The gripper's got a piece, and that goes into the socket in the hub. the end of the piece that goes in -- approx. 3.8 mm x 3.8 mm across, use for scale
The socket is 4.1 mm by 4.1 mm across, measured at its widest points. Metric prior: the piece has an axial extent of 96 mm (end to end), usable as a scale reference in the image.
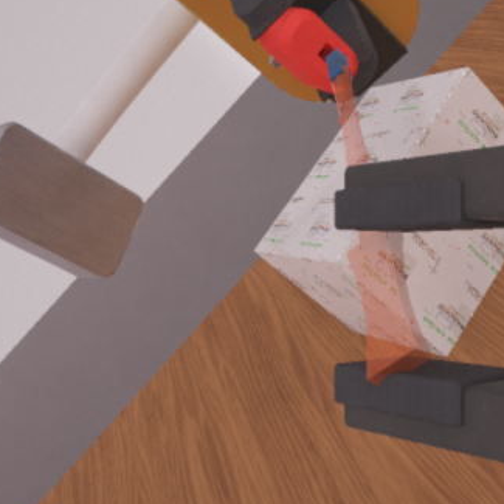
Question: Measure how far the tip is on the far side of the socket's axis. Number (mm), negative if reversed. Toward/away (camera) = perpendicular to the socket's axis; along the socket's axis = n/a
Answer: -3.3

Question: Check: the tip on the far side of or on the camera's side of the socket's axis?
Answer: Camera's side

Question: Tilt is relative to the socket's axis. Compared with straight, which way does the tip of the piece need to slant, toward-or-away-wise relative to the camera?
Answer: Toward the camera

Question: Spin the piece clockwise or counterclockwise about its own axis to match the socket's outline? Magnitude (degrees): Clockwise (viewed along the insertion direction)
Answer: Hard to tell from this view: probably between 25 degrees clockwise and 3 degrees counterclockwise. A closer look or another angle would help.
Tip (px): [336, 57]
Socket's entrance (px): [327, 53]
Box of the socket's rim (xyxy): [317, 42, 337, 65]
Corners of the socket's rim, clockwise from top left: [326, 42], [337, 52], [328, 65], [317, 55]
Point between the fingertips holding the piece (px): [372, 295]
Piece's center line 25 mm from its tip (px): [348, 116]
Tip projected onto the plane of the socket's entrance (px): [316, 52]
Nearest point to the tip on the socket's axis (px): [348, 58]
